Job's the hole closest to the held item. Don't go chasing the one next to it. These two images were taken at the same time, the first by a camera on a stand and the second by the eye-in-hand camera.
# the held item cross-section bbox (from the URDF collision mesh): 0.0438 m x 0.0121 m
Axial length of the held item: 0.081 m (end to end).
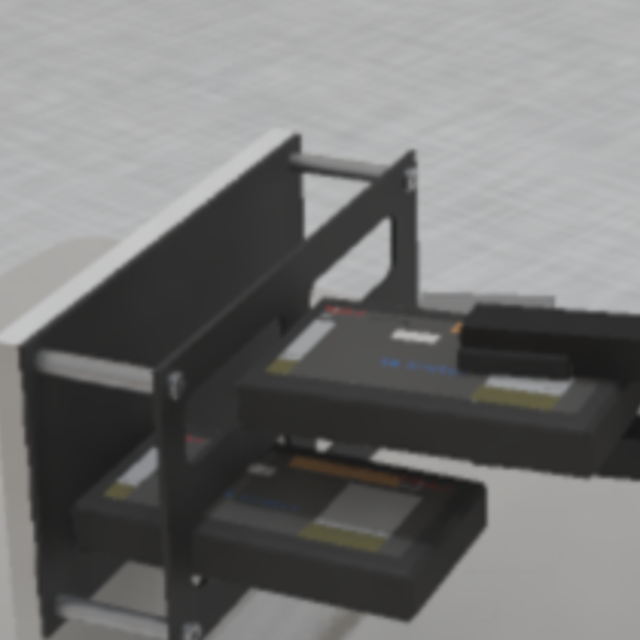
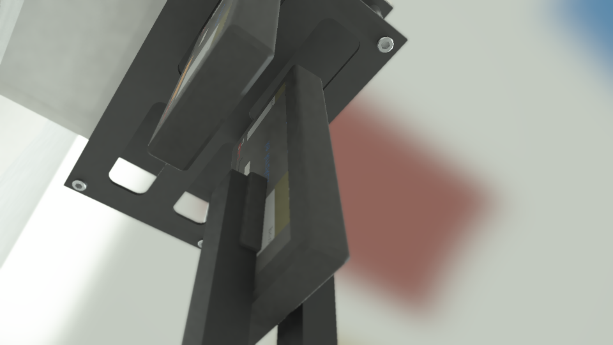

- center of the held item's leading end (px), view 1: [280, 360]
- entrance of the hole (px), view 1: [238, 387]
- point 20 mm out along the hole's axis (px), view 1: [322, 403]
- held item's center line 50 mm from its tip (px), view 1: [489, 388]
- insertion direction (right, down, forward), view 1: [-0.91, -0.12, 0.40]
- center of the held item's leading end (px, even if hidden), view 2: [275, 115]
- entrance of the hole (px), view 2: [301, 81]
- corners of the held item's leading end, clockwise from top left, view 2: [295, 65], [318, 79], [257, 158], [236, 147]
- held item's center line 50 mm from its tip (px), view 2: [275, 211]
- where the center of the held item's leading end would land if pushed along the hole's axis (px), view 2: [275, 112]
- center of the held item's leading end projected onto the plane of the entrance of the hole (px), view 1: [270, 358]
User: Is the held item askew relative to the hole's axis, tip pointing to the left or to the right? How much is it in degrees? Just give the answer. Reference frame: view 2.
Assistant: left, 3 deg
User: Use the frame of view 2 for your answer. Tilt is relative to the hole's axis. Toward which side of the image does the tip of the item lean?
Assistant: Left
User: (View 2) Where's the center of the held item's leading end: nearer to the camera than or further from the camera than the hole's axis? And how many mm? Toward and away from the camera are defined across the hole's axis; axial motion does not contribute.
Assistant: further, 13.1 mm
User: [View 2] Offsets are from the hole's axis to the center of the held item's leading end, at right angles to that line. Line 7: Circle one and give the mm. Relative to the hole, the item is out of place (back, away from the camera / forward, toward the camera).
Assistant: Back, away from the camera, 13.1 mm
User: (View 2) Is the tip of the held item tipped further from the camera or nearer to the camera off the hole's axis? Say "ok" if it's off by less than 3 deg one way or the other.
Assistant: ok
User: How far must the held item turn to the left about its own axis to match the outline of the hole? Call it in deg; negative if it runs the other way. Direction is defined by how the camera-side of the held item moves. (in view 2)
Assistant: -3
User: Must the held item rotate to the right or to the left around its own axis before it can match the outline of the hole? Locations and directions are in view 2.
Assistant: right
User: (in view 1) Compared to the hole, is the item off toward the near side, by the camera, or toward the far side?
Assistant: Toward the far side, 14.0 mm.
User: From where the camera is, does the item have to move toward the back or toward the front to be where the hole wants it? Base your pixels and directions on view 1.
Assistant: front
